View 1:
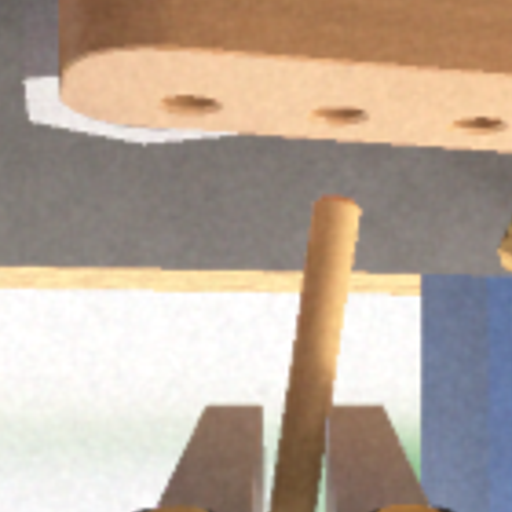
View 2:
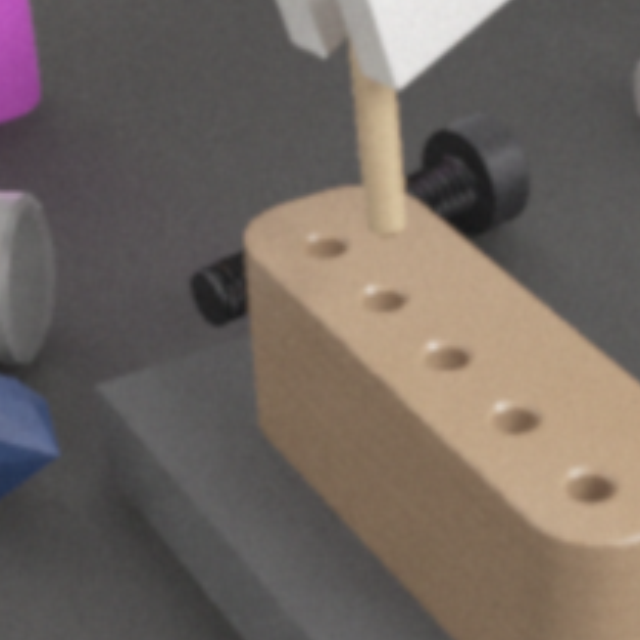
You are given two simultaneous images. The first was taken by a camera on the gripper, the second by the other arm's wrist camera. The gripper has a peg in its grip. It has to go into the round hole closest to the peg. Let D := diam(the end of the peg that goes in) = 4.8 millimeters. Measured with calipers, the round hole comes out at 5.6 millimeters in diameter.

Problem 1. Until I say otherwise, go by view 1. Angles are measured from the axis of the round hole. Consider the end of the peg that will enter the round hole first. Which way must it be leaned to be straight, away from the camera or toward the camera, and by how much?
Toward the camera, 3°
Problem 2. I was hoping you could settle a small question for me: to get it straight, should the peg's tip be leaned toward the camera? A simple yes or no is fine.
Yes
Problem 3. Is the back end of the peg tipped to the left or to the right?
left
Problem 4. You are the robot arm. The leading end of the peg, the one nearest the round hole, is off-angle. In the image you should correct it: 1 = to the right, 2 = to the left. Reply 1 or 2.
2
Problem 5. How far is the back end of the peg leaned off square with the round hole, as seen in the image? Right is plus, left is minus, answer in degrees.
-8°
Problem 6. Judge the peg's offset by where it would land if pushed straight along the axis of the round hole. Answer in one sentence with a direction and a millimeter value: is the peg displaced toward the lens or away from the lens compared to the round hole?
It is displaced 0.9 mm toward the lens.
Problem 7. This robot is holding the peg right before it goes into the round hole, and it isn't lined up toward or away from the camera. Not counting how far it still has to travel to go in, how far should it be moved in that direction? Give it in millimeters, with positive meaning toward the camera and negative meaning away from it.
-0.9 mm
